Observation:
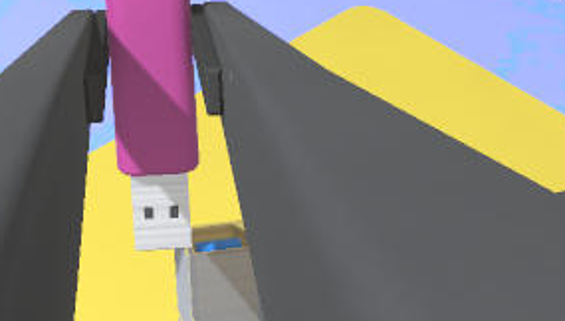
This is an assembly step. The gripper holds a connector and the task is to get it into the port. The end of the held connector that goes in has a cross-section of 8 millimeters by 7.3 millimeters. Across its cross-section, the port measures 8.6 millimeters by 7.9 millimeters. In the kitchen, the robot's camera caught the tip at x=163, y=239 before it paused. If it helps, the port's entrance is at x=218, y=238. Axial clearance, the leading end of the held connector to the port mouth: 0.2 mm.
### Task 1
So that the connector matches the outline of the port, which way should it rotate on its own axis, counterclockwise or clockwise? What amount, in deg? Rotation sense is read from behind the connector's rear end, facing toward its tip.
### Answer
counterclockwise, 10 degrees
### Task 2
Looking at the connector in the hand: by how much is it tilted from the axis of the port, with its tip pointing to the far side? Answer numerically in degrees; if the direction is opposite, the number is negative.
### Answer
0
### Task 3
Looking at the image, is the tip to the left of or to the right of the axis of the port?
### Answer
left
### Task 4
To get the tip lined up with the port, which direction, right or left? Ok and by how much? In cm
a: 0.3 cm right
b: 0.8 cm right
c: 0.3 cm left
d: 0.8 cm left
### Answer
b
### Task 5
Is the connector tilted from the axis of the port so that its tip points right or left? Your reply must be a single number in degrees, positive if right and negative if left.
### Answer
0
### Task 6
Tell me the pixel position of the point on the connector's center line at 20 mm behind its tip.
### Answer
x=154, y=106
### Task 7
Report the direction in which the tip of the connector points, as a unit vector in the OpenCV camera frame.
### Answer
[0.07, 0.98, 0.17]
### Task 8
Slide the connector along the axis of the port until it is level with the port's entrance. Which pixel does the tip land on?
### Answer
x=163, y=240
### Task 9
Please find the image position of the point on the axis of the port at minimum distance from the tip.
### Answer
x=218, y=237
